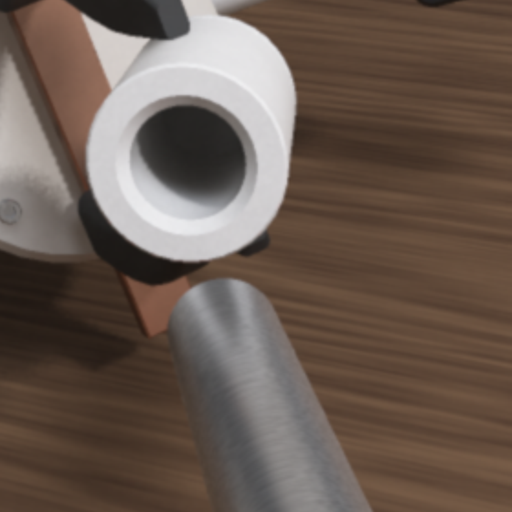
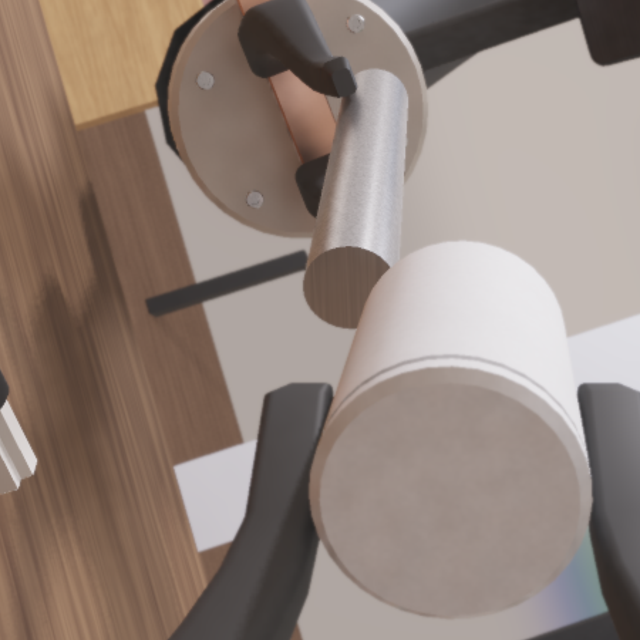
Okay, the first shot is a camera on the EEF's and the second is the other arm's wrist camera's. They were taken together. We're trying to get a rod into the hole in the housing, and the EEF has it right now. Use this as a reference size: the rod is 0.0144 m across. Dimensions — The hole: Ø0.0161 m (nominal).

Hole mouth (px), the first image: (186, 166)
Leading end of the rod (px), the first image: (223, 332)
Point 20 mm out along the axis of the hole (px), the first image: (171, 205)
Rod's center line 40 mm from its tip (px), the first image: (269, 458)
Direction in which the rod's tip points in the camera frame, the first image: [-0.21, -0.40, 0.89]
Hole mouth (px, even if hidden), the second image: (461, 339)
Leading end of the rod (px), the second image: (350, 288)
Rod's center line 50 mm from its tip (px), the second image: (367, 162)
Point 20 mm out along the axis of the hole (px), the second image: (465, 292)
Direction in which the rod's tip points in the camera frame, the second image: [0.02, 0.48, -0.88]
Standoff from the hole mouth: 2.06 cm
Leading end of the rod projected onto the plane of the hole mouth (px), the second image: (331, 335)
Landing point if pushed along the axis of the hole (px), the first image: (233, 281)
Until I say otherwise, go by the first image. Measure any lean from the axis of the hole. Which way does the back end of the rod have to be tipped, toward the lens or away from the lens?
Away from the lens
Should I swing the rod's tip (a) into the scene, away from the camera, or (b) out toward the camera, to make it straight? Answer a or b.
b
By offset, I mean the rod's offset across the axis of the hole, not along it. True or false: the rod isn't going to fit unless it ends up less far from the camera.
True
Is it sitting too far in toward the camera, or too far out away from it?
Too far out away from it
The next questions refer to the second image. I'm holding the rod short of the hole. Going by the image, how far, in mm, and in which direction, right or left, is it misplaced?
17.2 mm, left
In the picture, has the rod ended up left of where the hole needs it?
Yes
